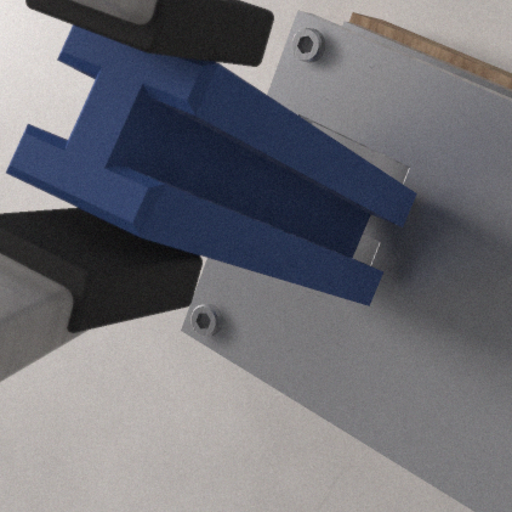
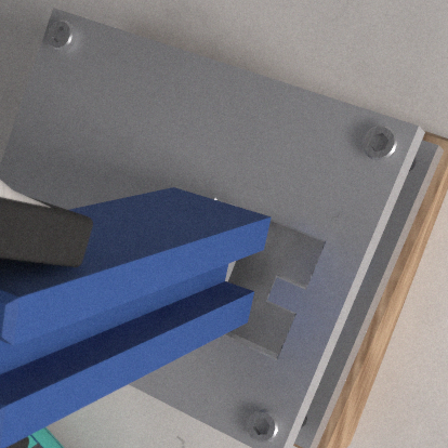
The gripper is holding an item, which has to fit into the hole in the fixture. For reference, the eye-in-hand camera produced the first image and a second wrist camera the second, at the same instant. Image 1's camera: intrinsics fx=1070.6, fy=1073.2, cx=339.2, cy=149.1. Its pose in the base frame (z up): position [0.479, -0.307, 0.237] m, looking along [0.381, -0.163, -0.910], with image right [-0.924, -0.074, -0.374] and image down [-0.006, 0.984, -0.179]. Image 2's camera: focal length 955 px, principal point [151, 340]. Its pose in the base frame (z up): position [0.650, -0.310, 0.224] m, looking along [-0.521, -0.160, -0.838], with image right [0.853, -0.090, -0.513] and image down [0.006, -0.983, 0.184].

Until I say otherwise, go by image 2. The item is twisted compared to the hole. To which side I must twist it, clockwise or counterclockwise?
Clockwise
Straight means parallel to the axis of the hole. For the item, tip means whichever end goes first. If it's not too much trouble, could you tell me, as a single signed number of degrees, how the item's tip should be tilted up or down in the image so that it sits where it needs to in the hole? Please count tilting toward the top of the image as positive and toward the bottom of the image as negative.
-14°
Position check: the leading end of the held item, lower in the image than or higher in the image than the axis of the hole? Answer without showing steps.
Higher
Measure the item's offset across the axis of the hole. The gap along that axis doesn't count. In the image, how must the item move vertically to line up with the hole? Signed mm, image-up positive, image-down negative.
-3.7 mm
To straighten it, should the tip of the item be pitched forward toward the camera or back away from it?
The tip should be pitched back away from the camera.
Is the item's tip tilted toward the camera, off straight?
Yes.
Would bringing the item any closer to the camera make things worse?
No
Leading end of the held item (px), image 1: [344, 228]
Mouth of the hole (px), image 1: [329, 201]
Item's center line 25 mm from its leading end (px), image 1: [291, 204]
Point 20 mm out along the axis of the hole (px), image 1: [278, 206]
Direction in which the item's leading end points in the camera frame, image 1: [0.36, 0.23, 0.90]
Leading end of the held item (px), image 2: [213, 253]
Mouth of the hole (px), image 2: [245, 277]
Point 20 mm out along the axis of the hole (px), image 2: [207, 271]
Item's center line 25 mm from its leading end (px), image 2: [152, 275]
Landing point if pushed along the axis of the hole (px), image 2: [221, 255]
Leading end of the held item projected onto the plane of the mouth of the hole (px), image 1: [354, 227]
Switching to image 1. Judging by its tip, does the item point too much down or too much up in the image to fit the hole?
down
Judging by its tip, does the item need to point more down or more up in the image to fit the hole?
up
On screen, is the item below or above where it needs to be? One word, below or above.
below
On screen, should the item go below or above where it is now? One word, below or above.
above
